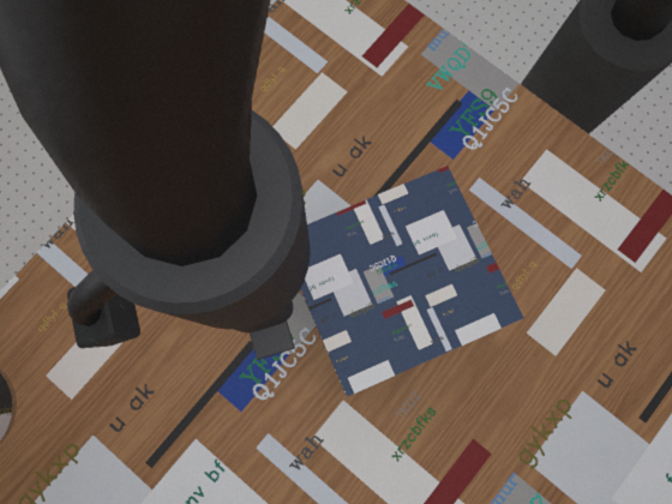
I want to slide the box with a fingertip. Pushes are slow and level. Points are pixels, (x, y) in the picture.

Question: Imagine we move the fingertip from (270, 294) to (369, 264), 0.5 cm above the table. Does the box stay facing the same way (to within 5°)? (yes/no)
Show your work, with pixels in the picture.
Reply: In the picture, it goes mostly right.
The center of mass is at (393, 283). Projected to the push's height, it's at (389, 288).
The push's line passes above the center of mass.
Pushing right, above the center of mass, turns it clockwise.
Answer: no
